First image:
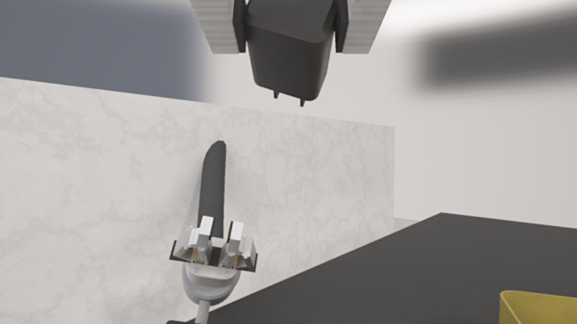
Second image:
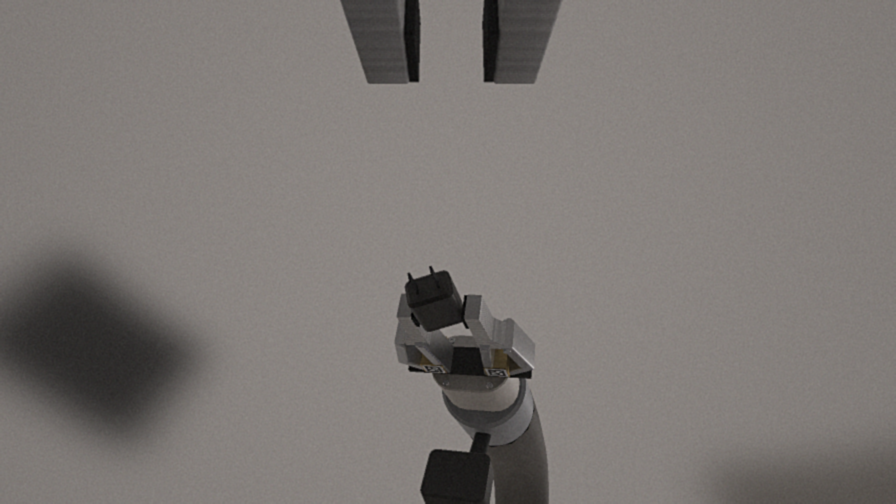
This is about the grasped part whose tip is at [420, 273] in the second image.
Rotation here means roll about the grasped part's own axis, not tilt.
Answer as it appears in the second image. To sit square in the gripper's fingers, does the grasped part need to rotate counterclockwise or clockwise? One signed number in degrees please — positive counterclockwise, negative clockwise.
-20

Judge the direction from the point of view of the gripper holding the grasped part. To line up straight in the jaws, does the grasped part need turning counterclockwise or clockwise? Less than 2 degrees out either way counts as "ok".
Counterclockwise

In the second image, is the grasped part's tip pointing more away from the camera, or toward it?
Toward
